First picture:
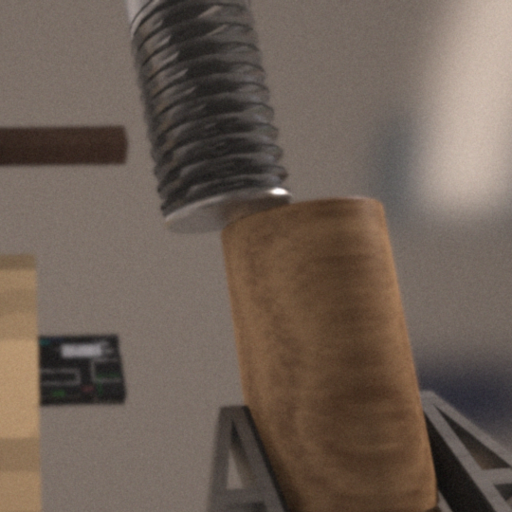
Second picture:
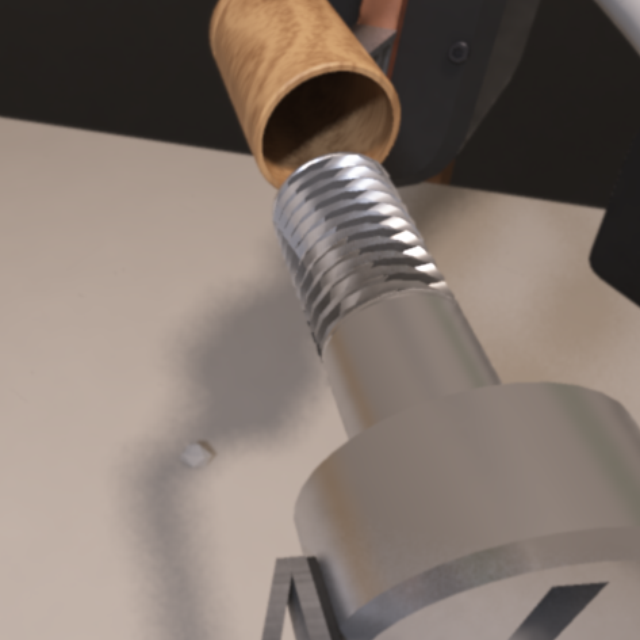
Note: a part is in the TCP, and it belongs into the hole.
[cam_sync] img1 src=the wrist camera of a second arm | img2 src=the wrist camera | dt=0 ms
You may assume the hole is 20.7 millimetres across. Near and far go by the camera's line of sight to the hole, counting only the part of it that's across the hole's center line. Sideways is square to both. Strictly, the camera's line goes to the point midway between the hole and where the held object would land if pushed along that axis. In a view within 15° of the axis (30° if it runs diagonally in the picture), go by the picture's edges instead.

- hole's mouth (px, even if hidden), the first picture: x=296, y=220
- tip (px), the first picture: x=226, y=217
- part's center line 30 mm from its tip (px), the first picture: x=191, y=43
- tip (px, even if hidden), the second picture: x=328, y=200
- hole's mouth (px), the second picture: x=327, y=135
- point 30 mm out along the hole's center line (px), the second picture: x=388, y=245
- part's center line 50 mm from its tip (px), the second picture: x=435, y=439
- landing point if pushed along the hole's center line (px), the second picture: x=327, y=198
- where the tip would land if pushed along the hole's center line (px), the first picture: x=227, y=222

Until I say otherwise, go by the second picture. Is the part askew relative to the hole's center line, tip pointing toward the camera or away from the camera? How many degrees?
toward, 3.0 deg

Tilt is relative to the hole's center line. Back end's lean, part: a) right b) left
b

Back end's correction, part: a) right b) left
a

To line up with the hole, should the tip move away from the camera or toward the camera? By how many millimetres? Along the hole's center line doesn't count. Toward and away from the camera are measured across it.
toward, 10.8 mm

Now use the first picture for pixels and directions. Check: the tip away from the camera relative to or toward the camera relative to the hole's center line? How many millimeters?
toward, 6.1 mm
